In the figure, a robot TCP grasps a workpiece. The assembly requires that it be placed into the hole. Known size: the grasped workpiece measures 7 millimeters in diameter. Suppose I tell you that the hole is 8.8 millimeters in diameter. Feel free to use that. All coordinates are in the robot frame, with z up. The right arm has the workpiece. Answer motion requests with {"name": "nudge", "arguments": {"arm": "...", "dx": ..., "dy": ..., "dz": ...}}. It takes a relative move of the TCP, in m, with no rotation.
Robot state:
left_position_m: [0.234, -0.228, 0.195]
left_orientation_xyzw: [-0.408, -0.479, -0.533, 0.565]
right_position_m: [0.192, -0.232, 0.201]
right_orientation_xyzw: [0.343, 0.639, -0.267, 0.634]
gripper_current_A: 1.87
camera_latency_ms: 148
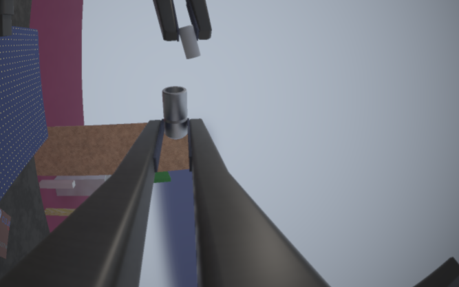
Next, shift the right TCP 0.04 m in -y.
{"name": "nudge", "arguments": {"arm": "right", "dx": 0.000, "dy": -0.040, "dz": 0.000}}
